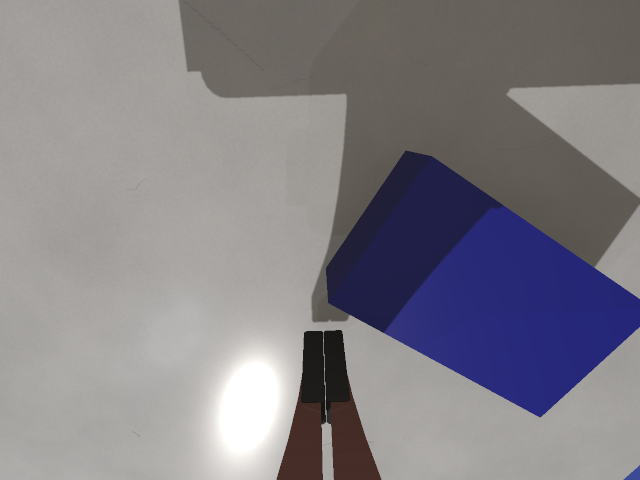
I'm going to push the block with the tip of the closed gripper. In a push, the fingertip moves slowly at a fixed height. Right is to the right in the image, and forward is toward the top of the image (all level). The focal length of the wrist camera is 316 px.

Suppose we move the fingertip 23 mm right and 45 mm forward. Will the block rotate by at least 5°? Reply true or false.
true

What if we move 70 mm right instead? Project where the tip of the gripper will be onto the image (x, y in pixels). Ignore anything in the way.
(515, 340)

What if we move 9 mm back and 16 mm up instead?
(324, 396)
